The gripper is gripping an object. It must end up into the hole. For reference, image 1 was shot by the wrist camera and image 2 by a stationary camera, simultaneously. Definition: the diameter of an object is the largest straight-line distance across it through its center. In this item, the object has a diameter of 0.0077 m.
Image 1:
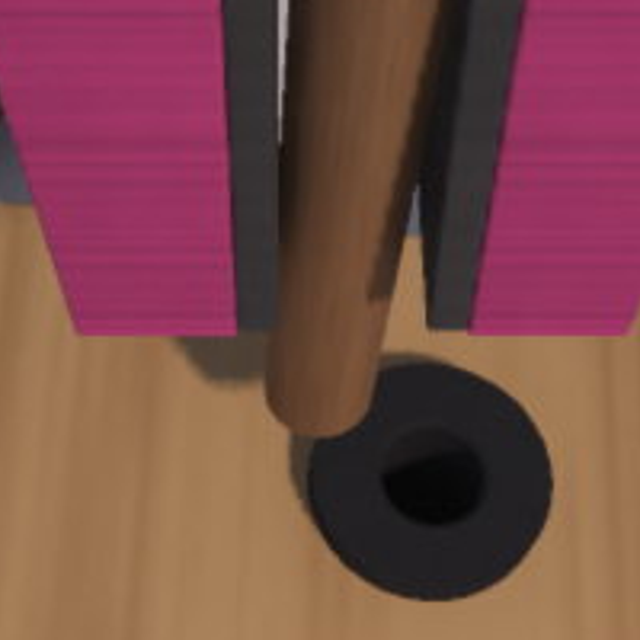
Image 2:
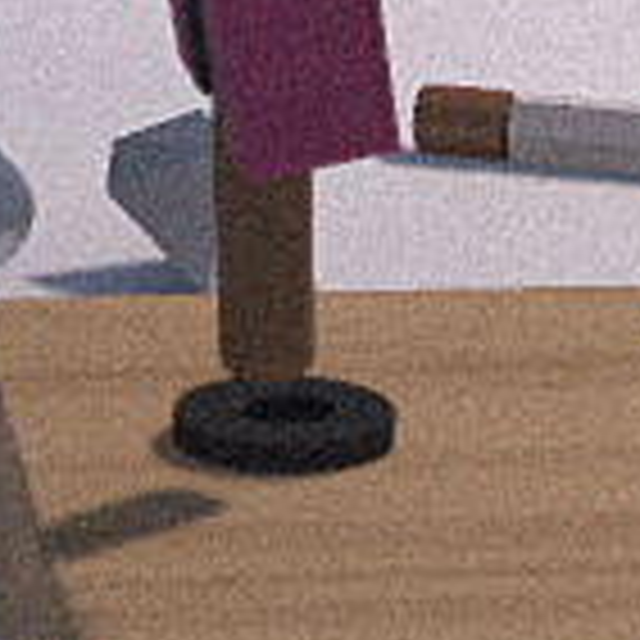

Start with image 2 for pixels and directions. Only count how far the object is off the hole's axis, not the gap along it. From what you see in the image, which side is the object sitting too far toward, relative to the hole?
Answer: The left

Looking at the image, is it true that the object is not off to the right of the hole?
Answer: Yes

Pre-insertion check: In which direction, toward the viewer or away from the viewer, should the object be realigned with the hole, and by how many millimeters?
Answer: Away from the viewer, 10 mm

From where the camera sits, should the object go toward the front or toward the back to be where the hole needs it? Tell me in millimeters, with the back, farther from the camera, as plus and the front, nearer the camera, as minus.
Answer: +10 mm

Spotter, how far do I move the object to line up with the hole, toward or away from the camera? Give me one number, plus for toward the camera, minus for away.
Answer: -10 mm

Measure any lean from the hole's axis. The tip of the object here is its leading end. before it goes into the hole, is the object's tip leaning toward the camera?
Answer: no

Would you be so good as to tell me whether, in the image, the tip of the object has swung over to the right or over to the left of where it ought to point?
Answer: It has swung 2° over to the right.
